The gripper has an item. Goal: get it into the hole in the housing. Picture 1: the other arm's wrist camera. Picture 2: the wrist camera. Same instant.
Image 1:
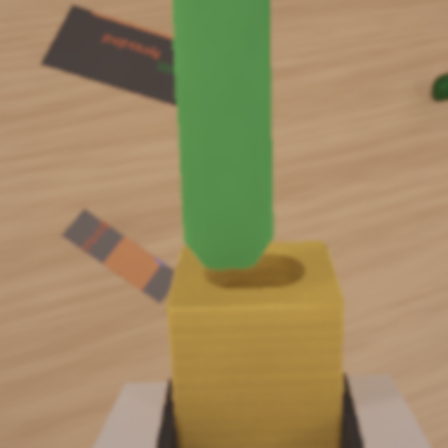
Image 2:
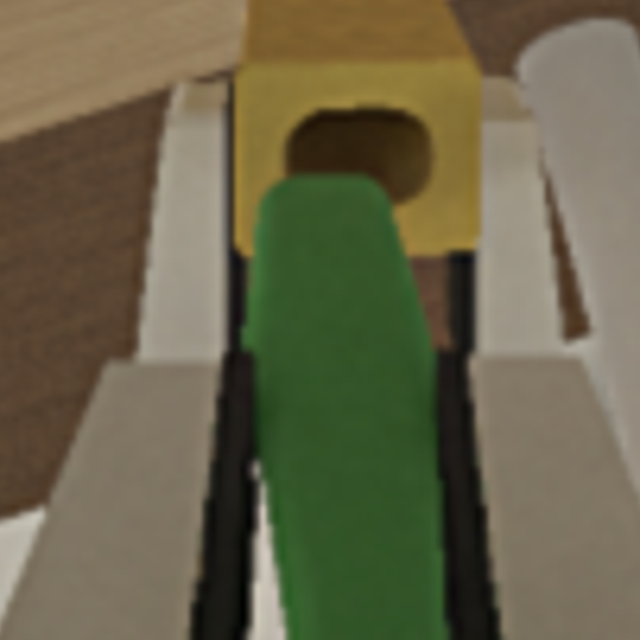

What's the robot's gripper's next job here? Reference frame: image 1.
Swing the item's tail end 6 deg towards the camera, pivoting on its leading end. Shift the item 0.38 cm right and 0.38 cm away from the camera. Then guide it straight in.
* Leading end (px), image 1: (229, 262)
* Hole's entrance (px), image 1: (254, 270)
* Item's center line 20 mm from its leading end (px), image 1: (225, 130)
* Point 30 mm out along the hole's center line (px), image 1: (249, 83)
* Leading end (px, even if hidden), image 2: (323, 208)
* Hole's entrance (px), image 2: (358, 158)
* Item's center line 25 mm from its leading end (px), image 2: (330, 280)
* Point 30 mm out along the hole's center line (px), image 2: (374, 272)
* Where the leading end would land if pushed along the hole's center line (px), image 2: (322, 196)
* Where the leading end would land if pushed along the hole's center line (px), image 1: (230, 284)
